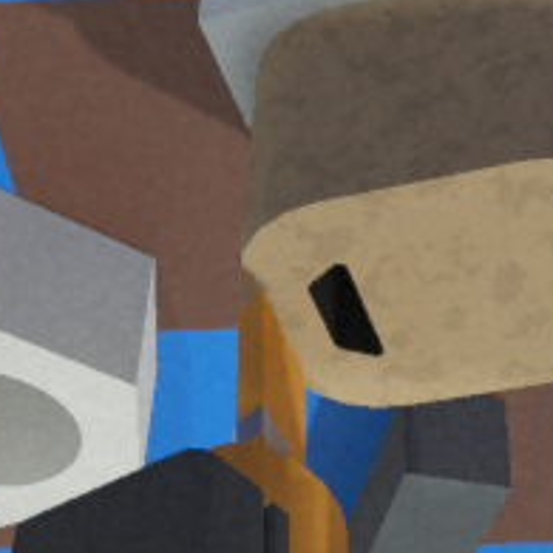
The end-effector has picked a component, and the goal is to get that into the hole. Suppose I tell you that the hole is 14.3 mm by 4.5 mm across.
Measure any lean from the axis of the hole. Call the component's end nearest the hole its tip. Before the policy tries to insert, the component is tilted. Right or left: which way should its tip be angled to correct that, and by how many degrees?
Right, 2.6 degrees
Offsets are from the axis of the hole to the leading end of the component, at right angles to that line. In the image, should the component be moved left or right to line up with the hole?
Right
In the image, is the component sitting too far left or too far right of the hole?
Left
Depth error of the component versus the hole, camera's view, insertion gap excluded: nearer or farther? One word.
farther
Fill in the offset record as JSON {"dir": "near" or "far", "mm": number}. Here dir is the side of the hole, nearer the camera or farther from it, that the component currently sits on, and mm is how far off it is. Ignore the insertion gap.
{"dir": "far", "mm": 2}
